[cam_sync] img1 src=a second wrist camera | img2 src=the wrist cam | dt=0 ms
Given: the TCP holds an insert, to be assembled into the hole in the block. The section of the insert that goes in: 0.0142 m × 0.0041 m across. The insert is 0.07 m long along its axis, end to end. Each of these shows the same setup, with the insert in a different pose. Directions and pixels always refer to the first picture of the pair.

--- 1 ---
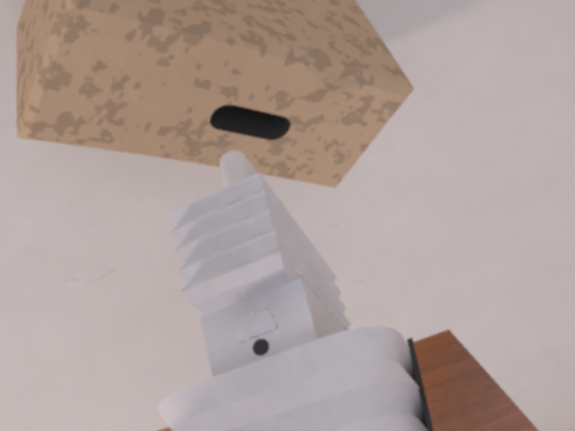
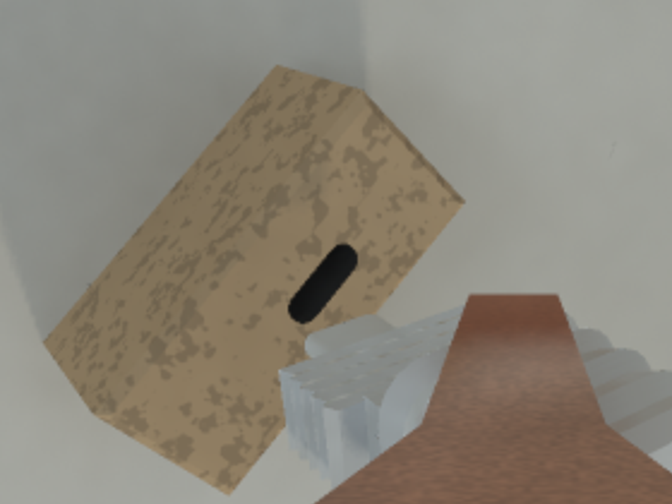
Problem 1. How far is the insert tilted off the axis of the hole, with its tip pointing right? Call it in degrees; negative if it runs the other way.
+4

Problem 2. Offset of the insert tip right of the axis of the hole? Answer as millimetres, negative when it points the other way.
-4.1

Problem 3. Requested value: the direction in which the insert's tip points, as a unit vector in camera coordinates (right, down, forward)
[-0.24, -0.89, 0.38]

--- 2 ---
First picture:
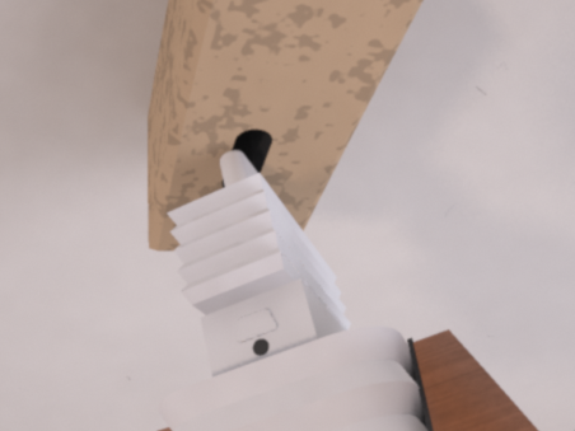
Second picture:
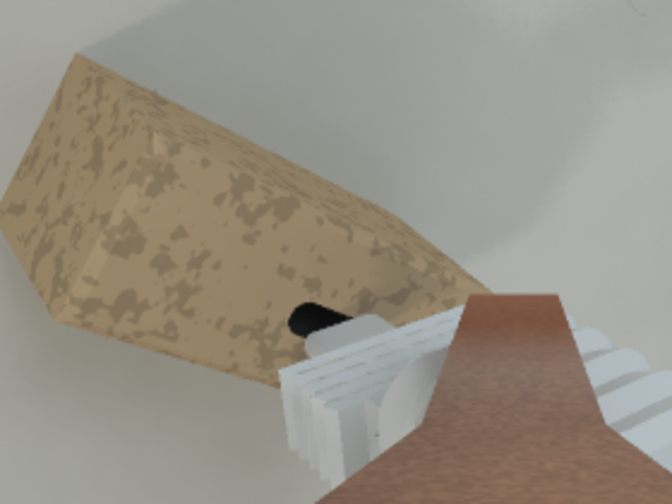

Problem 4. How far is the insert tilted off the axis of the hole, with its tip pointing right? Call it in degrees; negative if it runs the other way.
-6

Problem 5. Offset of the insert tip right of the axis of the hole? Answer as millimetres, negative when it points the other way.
-0.5

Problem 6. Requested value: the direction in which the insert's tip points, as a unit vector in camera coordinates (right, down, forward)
[-0.24, -0.89, 0.38]

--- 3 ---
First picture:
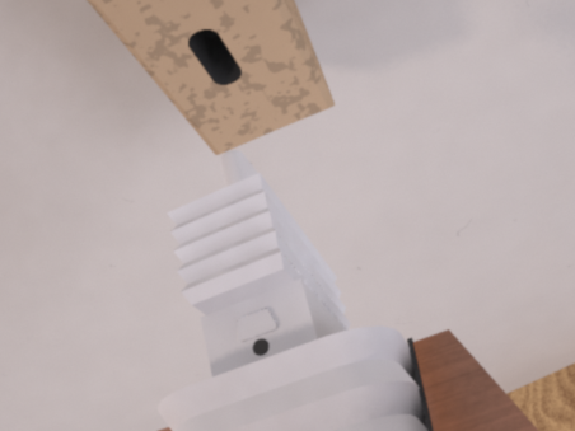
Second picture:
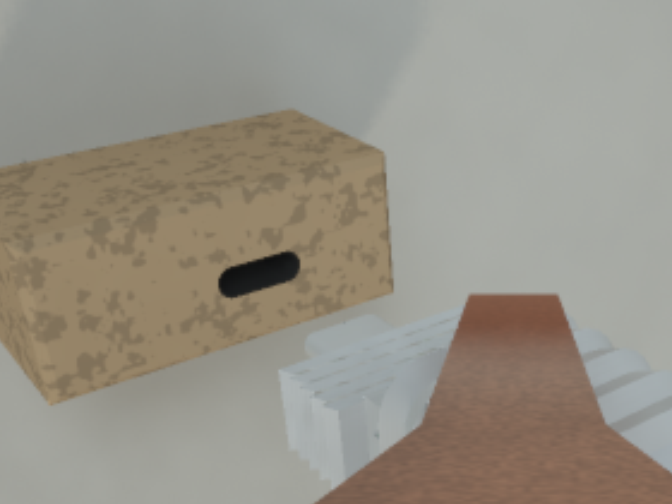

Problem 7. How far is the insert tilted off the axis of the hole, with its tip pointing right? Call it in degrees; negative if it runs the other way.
0

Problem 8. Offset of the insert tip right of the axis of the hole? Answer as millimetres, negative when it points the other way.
0.0

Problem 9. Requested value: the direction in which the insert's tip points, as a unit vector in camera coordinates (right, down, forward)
[-0.24, -0.89, 0.38]

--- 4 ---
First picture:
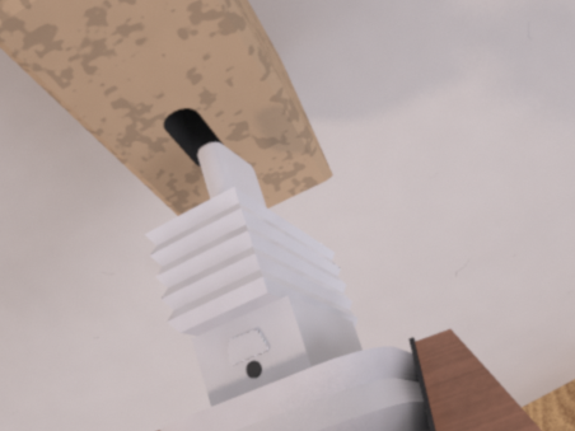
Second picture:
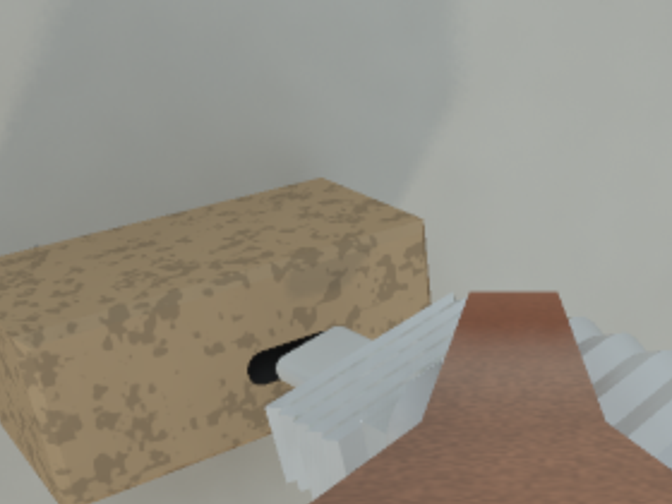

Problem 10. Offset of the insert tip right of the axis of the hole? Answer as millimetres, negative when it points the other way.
+3.5

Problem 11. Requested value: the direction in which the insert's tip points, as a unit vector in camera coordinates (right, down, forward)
[-0.31, -0.92, 0.24]
